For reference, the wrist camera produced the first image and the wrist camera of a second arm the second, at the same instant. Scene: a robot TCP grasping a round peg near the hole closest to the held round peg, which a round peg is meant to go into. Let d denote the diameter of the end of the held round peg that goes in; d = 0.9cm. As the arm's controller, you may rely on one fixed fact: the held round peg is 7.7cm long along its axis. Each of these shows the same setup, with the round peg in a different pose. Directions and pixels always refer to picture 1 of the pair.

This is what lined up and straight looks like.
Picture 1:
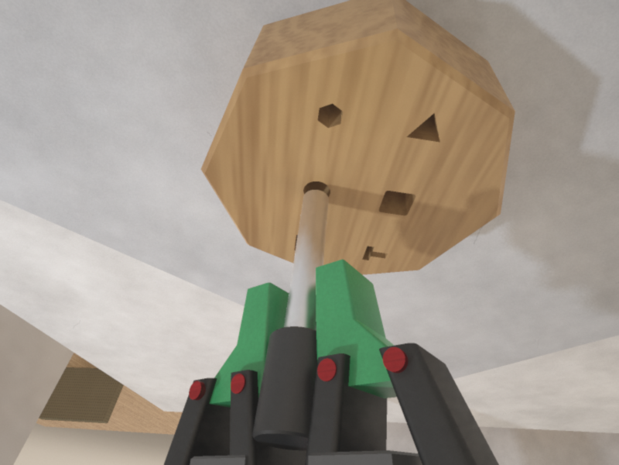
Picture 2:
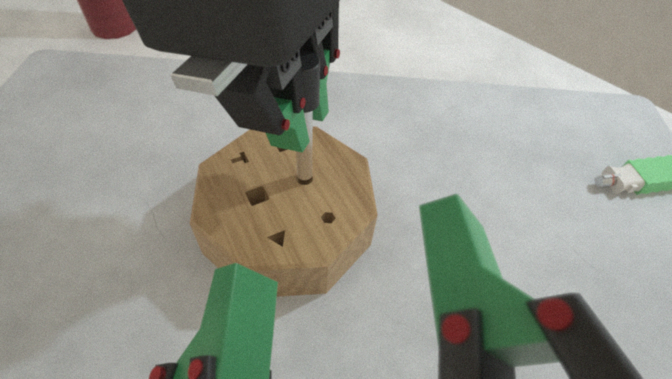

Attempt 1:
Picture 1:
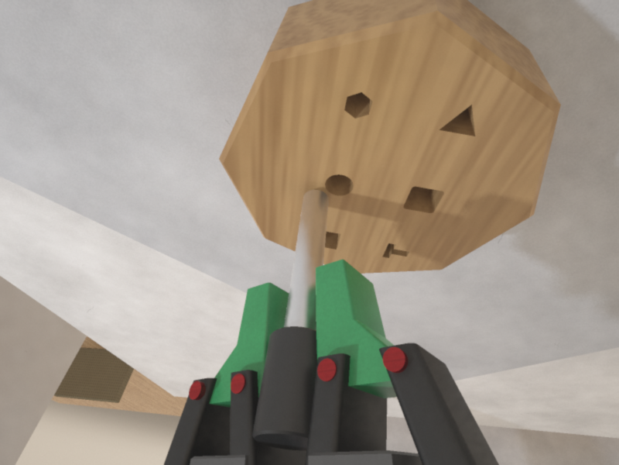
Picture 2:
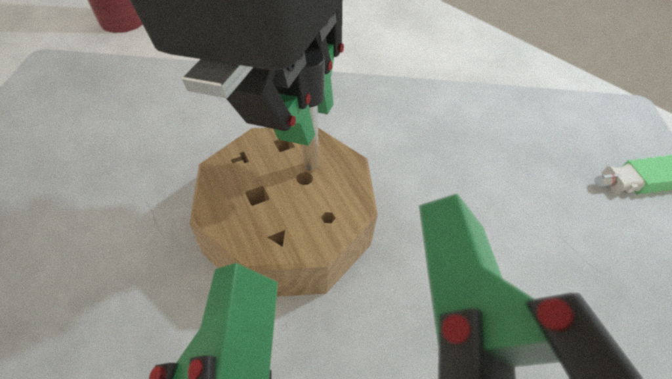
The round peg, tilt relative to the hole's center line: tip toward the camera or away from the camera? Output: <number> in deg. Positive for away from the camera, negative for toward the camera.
2
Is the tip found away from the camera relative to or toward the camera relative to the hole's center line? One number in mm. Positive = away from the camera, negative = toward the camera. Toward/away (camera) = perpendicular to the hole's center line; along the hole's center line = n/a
6

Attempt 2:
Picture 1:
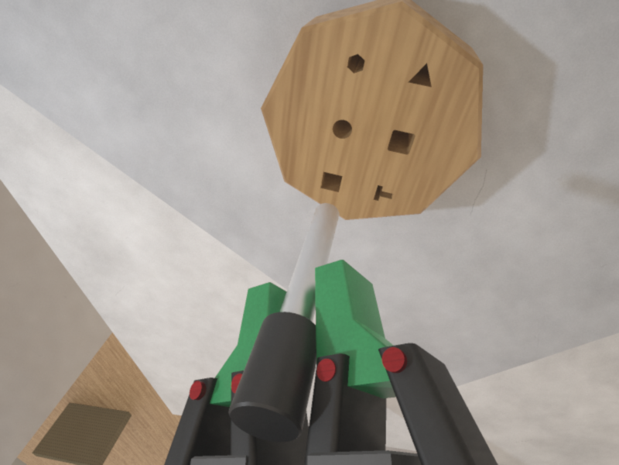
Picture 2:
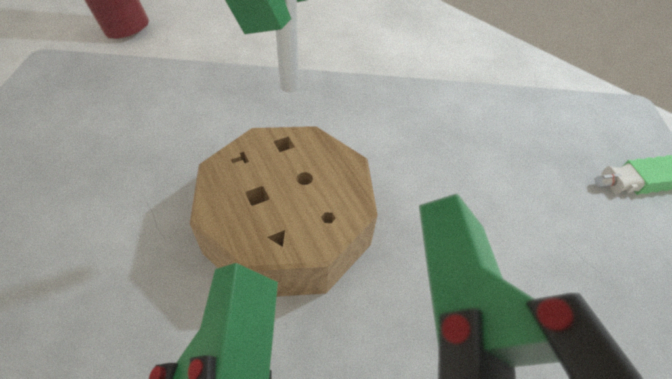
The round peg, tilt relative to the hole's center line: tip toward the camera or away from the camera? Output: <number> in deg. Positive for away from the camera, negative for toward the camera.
0
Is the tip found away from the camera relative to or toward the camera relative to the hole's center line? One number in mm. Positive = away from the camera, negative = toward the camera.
5
